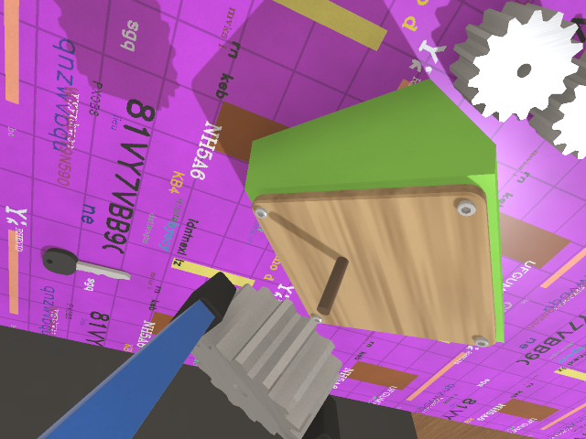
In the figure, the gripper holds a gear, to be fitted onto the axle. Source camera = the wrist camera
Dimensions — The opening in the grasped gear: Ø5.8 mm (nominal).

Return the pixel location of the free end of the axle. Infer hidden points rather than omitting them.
[323, 311]
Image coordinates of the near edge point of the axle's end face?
[324, 308]
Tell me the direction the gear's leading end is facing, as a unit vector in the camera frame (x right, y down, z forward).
[0.57, -0.57, 0.59]
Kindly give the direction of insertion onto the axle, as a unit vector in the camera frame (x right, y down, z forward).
[0.37, -0.66, 0.65]
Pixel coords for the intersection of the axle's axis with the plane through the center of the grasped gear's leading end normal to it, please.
[307, 351]
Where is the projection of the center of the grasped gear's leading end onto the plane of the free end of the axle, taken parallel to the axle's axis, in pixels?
[302, 293]
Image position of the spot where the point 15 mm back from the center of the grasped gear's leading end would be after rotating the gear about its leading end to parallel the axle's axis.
[266, 374]
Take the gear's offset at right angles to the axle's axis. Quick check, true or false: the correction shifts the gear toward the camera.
False
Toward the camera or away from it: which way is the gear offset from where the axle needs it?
Toward
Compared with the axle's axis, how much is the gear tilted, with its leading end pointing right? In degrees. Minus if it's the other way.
13.4
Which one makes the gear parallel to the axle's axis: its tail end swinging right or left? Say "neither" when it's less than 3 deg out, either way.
Right
